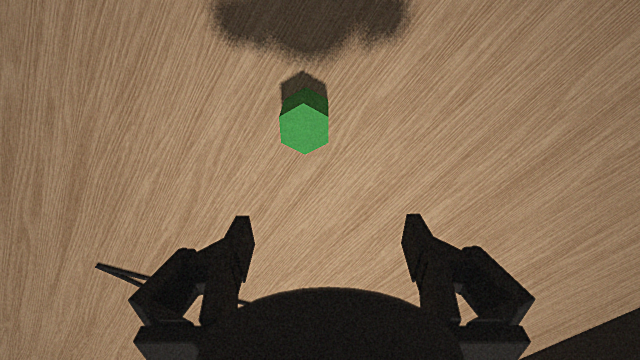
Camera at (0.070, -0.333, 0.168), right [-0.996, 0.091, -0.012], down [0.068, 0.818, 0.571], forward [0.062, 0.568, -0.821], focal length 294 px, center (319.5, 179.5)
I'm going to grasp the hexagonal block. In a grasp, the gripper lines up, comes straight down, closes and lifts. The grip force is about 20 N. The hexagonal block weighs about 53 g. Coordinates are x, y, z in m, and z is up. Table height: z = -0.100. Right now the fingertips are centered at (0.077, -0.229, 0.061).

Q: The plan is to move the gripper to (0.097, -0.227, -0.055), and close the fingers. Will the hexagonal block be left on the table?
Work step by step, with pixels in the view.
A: Open fingertips: (258, 134) and (348, 133)
Their height above the table: 0.045 m
Way in: clear.
Between the pads: nothing. They close 0.004 m short of it.
Answer: Yes.

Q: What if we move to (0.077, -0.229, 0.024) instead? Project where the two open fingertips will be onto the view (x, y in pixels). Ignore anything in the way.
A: (265, 185) and (389, 184)

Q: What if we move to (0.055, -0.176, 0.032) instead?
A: (311, 253) and (422, 253)
